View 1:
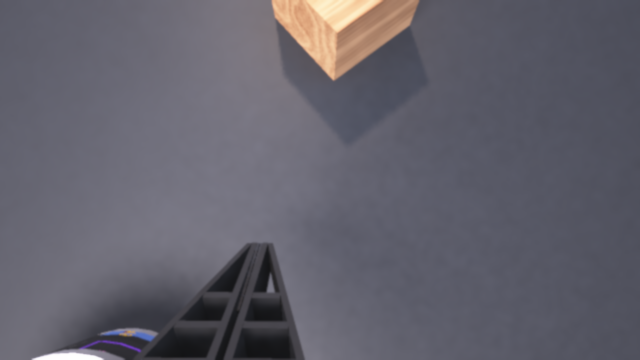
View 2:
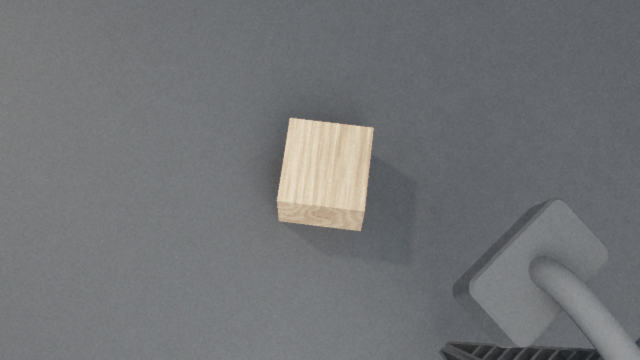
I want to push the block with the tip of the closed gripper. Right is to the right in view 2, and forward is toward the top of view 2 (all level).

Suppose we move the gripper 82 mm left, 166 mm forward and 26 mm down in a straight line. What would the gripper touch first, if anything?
The block
